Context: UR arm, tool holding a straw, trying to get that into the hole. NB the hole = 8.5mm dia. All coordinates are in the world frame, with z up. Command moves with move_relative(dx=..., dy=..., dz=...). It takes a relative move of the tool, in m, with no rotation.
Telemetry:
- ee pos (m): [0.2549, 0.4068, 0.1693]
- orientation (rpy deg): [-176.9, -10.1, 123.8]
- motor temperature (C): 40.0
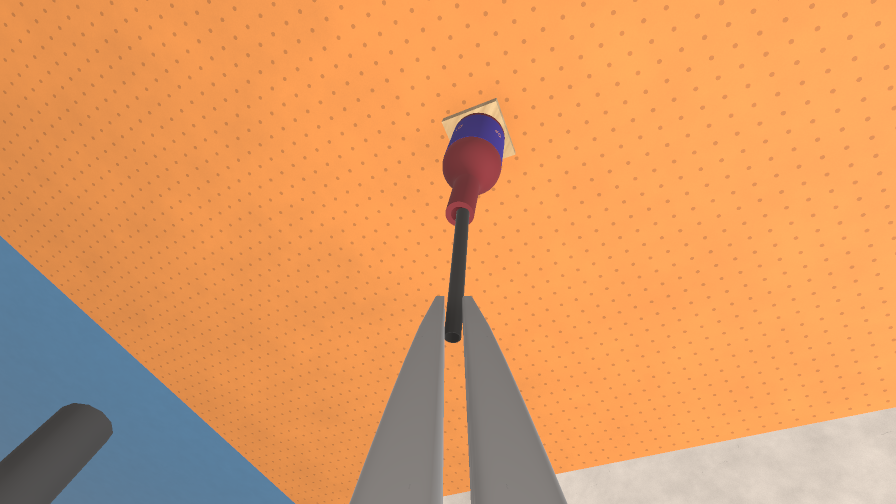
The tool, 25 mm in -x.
move_relative(dx=-0.0250, dy=0.0000, dz=0.0000)
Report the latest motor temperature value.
40.0 C
